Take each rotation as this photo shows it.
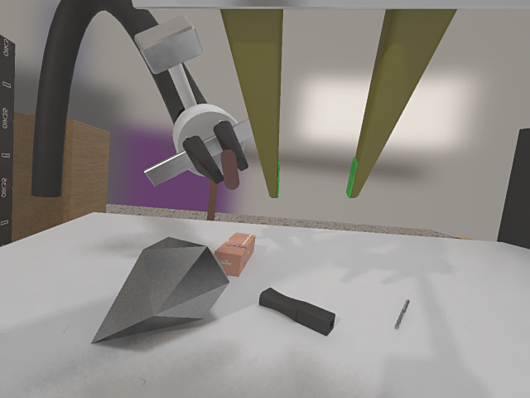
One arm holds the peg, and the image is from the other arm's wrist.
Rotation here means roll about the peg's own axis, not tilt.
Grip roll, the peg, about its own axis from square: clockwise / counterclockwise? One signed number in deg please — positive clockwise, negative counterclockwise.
+19
